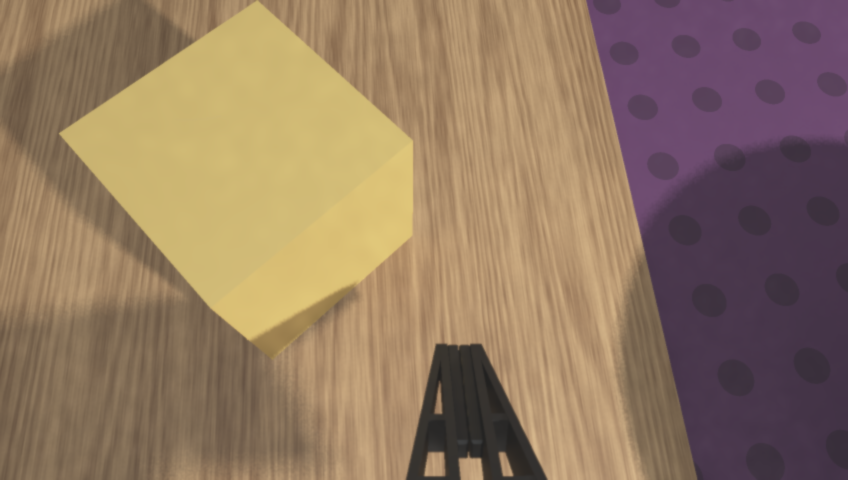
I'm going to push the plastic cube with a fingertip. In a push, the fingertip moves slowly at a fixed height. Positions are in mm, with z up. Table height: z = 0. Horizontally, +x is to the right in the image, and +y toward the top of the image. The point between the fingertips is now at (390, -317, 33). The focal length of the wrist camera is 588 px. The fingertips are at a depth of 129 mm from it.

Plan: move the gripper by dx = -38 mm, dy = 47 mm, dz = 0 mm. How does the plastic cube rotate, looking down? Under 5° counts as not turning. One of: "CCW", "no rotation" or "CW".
CCW

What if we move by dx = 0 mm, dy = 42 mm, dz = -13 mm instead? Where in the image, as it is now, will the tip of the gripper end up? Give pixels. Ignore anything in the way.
(449, 205)

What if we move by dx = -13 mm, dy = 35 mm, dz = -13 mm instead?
(402, 229)
